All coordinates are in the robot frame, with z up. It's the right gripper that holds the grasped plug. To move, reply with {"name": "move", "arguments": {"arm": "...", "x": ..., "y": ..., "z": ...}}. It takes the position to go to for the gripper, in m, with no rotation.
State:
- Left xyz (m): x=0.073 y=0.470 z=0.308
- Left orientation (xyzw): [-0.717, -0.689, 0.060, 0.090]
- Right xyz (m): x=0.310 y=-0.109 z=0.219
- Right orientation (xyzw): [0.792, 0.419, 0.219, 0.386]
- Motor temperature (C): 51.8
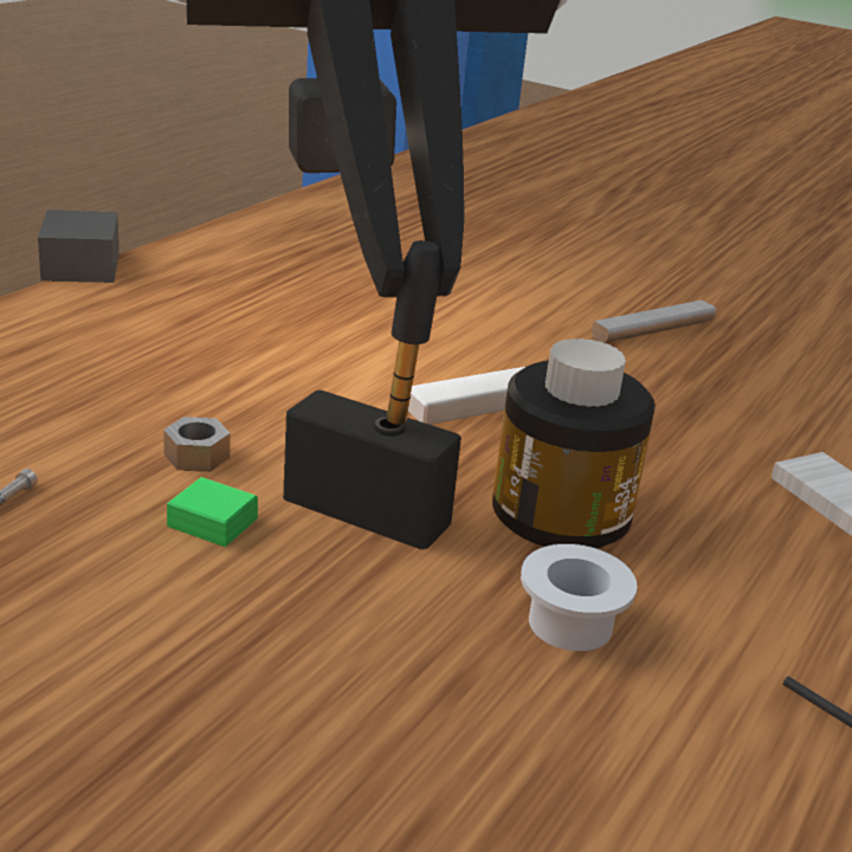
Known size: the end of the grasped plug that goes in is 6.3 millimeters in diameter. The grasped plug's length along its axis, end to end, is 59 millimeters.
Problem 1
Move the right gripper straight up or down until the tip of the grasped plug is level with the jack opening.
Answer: {"name": "move", "arguments": {"arm": "right", "x": 0.310, "y": -0.109, "z": 0.219}}

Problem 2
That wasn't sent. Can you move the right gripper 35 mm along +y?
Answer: {"name": "move", "arguments": {"arm": "right", "x": 0.310, "y": -0.074, "z": 0.219}}
